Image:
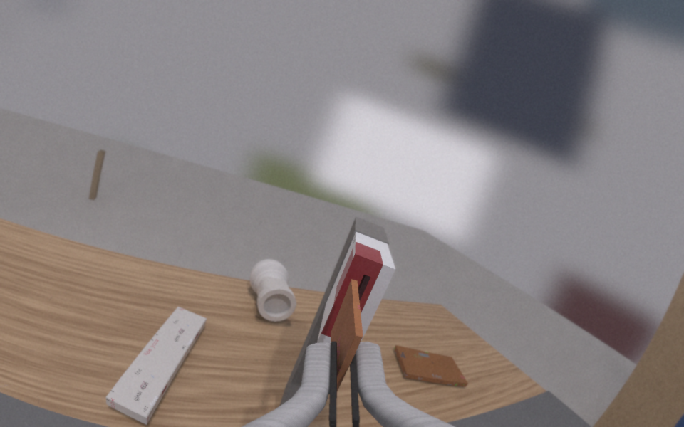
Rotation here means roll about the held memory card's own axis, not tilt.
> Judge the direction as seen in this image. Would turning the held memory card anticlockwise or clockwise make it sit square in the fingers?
Anticlockwise
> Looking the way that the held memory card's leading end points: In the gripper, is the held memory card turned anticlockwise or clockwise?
Clockwise
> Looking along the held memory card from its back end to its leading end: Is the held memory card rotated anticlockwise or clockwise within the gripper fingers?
Clockwise
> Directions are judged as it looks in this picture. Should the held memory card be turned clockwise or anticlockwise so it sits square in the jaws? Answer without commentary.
Anticlockwise
